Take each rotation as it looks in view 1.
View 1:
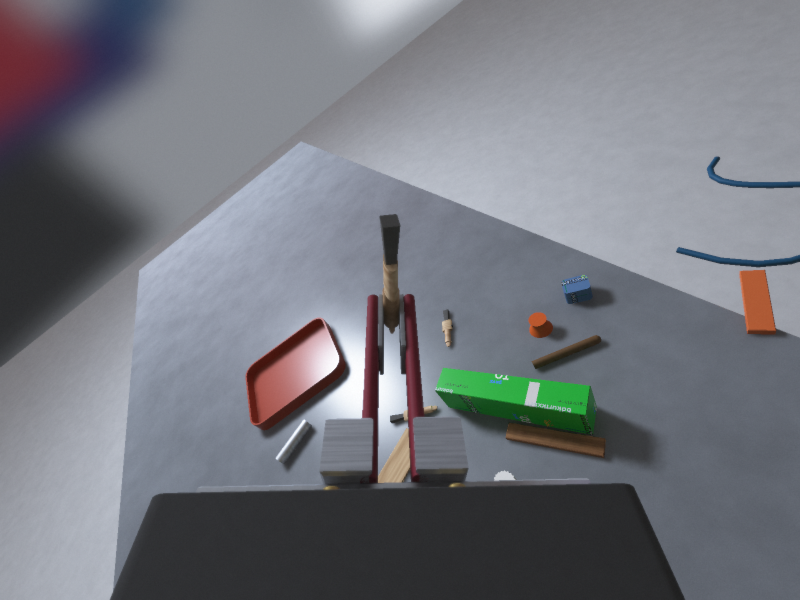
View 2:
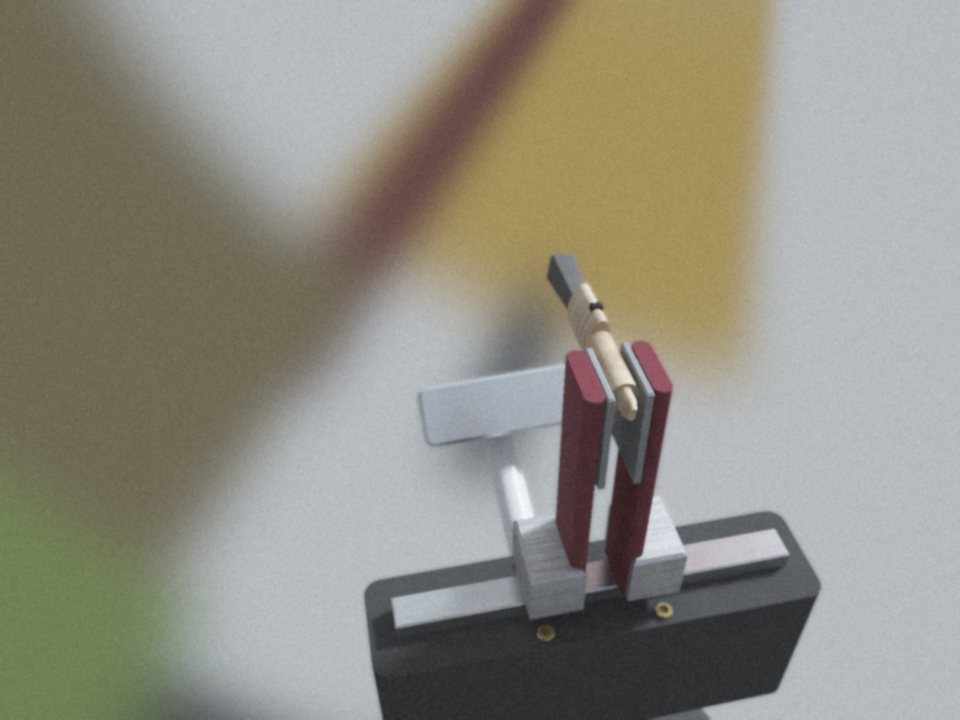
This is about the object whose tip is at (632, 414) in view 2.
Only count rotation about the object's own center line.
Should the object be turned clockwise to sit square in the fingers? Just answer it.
yes

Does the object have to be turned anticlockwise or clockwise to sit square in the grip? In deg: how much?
clockwise, 9 degrees
